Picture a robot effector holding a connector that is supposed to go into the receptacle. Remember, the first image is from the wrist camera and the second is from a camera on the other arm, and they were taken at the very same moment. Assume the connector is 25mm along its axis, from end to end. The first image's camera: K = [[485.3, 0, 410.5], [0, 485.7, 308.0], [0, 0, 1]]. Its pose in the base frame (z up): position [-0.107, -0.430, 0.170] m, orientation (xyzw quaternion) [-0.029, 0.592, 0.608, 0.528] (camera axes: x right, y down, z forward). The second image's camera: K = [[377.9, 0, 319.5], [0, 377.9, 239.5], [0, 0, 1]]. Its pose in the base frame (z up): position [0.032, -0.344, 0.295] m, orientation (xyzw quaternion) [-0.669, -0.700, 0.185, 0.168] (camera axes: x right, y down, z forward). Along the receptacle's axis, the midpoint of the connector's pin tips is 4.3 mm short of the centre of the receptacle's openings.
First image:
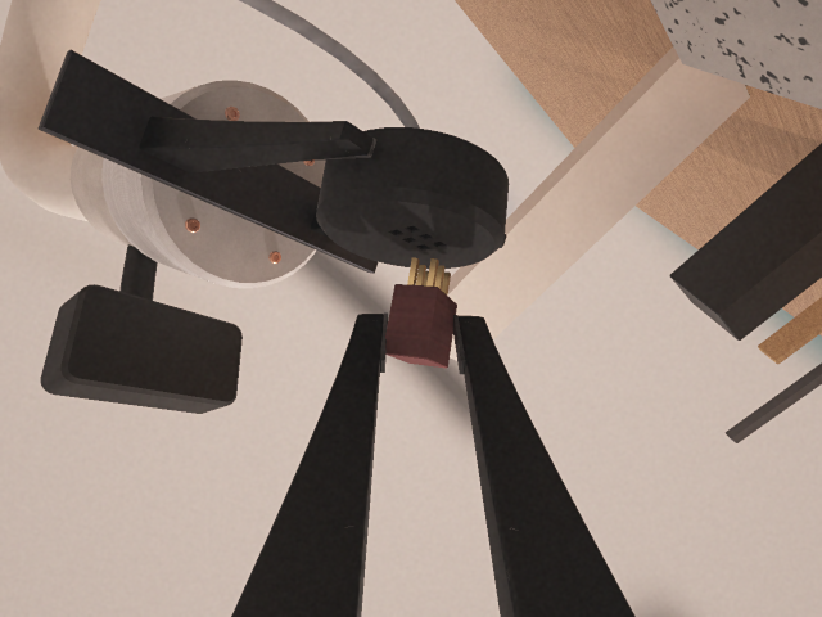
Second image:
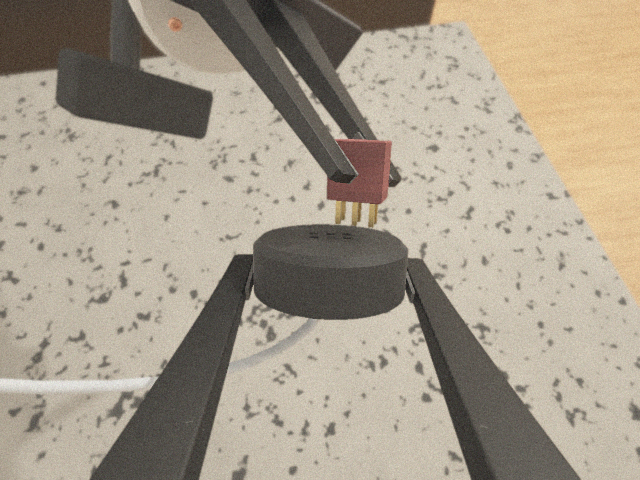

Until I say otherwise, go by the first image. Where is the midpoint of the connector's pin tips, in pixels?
[432, 266]
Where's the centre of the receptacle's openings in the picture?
[418, 238]
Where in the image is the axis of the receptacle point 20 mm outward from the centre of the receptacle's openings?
[408, 317]
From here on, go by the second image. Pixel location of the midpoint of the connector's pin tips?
[356, 223]
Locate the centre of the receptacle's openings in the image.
[330, 235]
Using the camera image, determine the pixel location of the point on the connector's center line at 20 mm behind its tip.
[360, 156]
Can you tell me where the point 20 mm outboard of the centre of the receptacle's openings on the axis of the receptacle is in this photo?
[332, 170]
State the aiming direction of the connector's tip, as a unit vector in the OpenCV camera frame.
[-0.03, 0.96, 0.29]
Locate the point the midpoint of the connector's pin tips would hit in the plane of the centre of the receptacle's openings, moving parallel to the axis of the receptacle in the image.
[355, 237]
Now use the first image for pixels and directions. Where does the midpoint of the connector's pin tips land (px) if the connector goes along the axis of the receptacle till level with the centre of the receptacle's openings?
[433, 250]
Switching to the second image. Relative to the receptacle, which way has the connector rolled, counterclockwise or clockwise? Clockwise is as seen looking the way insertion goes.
Clockwise
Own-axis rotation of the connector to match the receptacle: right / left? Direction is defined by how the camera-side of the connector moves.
Right
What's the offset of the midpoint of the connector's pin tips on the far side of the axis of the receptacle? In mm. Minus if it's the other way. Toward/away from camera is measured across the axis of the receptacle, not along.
-0.5
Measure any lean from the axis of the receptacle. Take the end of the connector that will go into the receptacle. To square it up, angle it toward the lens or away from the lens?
Toward the lens
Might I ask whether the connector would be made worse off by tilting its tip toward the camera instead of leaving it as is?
No
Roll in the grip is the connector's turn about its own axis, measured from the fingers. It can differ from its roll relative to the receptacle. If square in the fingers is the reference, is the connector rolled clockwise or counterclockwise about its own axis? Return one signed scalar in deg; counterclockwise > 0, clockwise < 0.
+23
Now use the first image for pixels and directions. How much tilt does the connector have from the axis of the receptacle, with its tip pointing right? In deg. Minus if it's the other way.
+2
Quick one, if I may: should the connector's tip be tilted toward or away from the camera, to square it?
Away
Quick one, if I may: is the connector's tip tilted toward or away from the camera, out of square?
Toward
